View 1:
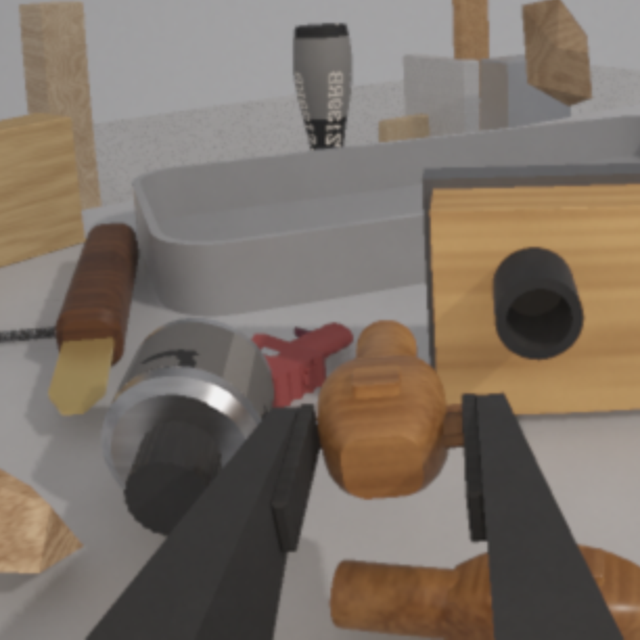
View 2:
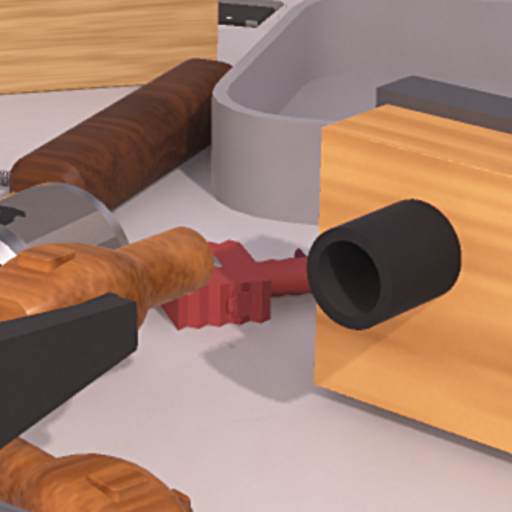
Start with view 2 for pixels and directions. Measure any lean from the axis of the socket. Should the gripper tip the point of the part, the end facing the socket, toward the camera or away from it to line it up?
Toward the camera

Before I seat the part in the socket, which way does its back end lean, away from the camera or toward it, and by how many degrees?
Toward the camera, by 5 degrees.

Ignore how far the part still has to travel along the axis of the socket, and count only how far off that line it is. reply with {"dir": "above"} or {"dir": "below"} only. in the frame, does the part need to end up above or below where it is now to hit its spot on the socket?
{"dir": "below"}

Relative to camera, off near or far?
Far

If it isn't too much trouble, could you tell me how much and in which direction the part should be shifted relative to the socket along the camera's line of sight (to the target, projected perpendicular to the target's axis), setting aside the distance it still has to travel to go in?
21 mm toward the camera
